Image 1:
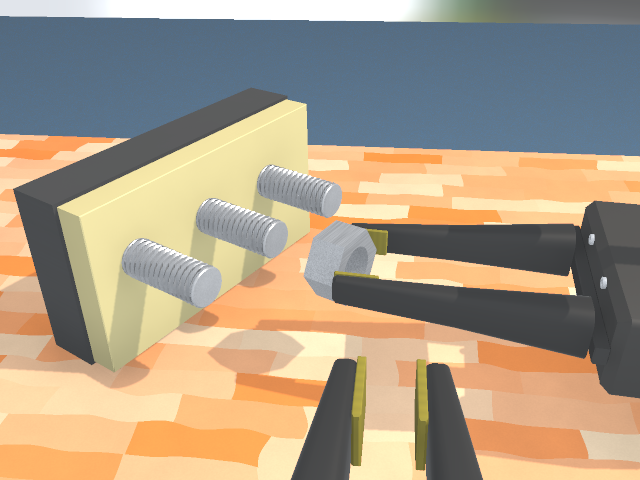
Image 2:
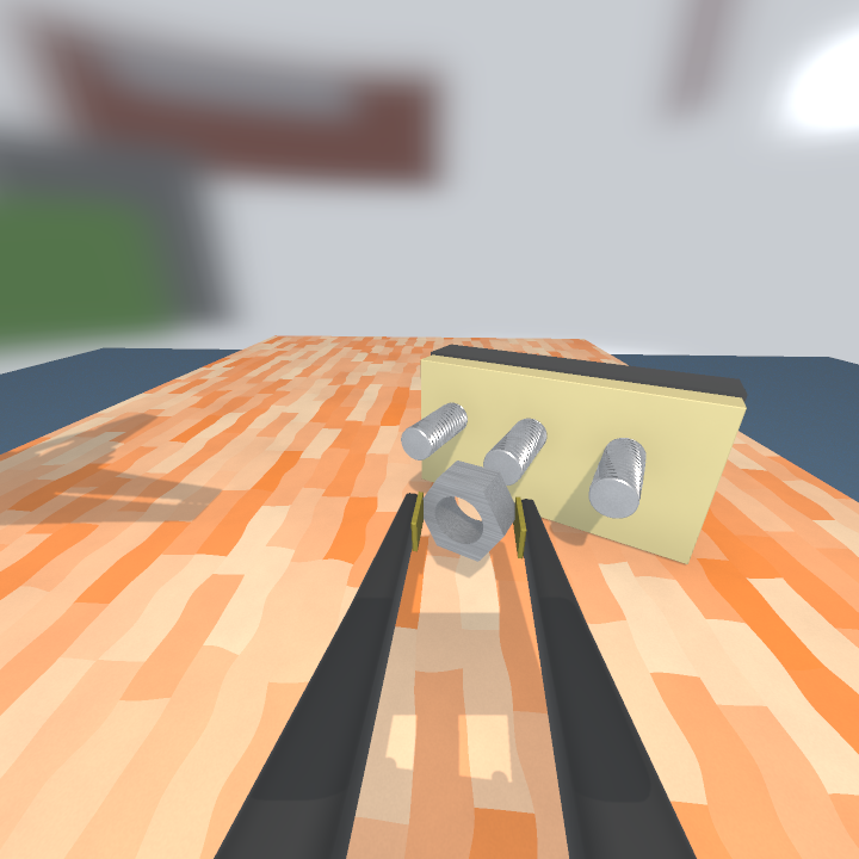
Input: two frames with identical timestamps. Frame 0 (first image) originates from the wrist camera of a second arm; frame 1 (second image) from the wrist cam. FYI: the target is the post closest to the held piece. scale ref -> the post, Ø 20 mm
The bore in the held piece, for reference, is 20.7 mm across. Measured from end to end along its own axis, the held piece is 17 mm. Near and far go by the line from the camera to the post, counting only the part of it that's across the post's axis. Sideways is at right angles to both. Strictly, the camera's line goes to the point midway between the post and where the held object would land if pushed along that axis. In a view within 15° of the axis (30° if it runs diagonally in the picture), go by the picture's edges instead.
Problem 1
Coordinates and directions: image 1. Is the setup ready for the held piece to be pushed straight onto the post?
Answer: Yes. It's lined up and straight, so push it straight on.
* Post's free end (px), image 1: [276, 240]
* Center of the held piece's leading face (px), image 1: [325, 257]
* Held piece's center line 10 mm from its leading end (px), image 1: [343, 263]
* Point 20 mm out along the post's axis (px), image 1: [309, 251]
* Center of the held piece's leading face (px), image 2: [476, 499]
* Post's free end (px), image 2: [501, 468]
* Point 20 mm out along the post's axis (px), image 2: [484, 488]
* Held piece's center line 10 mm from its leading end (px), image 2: [466, 511]
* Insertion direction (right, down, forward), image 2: [0.51, -0.35, 0.78]
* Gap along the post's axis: 29.4 mm
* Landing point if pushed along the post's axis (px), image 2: [501, 468]
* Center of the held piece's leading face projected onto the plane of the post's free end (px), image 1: [277, 239]
